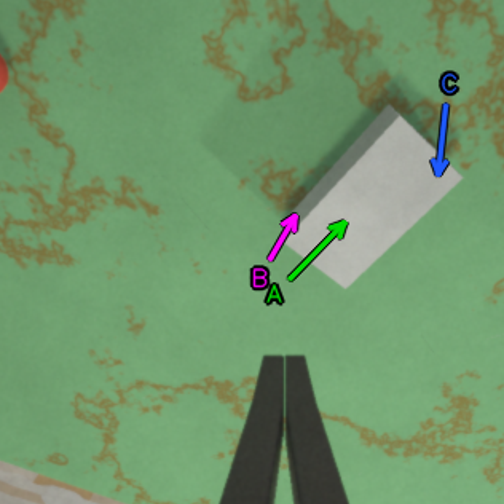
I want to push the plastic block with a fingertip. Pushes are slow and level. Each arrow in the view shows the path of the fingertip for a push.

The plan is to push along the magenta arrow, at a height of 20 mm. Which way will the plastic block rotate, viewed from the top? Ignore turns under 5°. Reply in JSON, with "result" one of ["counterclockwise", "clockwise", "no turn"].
{"result": "clockwise"}
